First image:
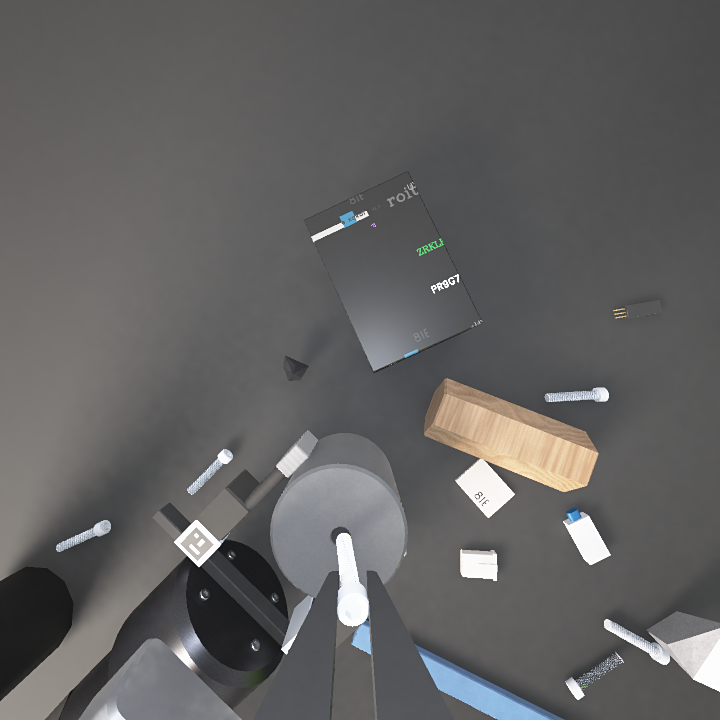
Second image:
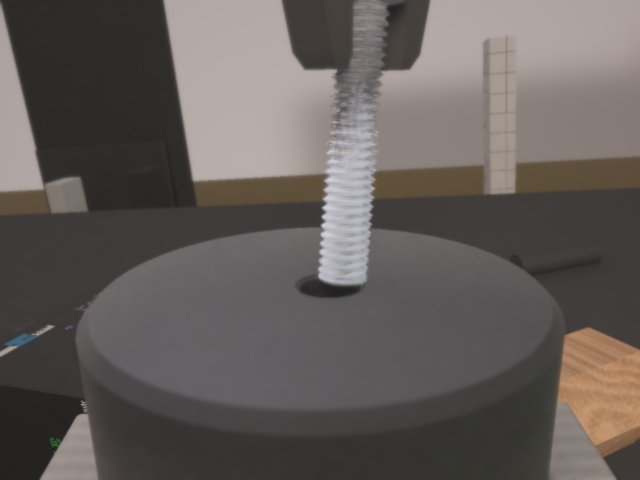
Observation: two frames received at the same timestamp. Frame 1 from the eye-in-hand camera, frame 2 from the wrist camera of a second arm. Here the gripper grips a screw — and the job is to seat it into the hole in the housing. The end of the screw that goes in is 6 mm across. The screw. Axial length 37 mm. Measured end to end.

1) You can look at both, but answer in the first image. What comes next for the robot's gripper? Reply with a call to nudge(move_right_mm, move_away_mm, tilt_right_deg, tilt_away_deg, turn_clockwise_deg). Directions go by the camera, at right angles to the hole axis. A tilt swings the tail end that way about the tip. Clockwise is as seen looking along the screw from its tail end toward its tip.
nudge(-1.4, -0.7, -7, 0, 0)
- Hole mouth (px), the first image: (340, 537)
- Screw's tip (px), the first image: (343, 539)
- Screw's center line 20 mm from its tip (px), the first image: (348, 572)
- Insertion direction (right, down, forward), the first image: [0.01, 0.02, 1.00]
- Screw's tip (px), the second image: (342, 279)
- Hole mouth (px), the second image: (330, 284)
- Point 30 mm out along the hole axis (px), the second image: (325, 17)
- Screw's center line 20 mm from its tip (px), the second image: (355, 109)
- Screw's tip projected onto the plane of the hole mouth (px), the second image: (342, 283)
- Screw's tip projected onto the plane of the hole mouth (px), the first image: (343, 539)

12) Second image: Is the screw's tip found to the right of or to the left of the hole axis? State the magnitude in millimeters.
1.5 mm right
